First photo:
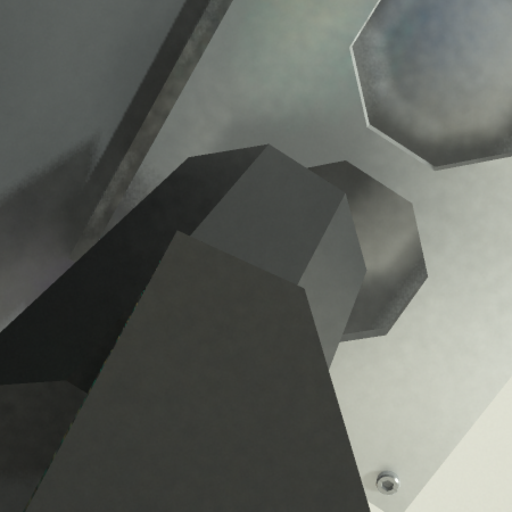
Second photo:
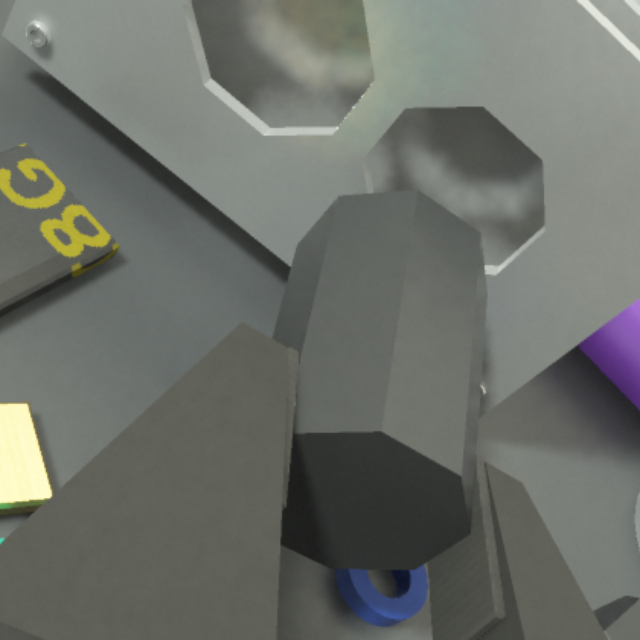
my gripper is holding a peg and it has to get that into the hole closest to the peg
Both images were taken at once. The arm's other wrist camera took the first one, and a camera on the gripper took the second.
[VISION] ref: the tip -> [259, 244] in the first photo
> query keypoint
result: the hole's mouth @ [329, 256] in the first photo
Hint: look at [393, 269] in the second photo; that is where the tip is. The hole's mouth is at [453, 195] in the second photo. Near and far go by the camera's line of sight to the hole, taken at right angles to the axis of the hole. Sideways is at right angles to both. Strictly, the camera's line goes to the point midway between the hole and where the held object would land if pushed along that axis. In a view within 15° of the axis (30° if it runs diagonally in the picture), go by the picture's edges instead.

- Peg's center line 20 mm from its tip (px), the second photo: [378, 356]
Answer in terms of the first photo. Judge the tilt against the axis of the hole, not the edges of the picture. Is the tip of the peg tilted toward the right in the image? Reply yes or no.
yes
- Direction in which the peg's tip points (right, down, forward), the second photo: [0.12, -0.77, 0.63]
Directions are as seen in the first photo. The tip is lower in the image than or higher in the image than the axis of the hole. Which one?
Higher
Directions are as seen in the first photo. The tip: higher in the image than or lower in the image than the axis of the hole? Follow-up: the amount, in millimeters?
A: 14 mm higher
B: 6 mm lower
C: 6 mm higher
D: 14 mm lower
C
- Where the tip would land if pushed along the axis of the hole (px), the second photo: [414, 229]
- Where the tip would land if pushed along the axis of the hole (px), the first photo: [279, 219]
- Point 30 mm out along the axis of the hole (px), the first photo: [288, 340]
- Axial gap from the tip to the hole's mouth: 12 mm
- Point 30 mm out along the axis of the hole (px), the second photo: [401, 299]
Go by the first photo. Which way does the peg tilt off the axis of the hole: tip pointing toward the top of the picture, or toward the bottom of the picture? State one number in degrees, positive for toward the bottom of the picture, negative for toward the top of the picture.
-10.9
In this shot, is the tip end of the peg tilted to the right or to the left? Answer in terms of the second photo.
It's tilted to the left.
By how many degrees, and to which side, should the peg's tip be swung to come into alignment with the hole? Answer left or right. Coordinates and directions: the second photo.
11.9 degrees, right
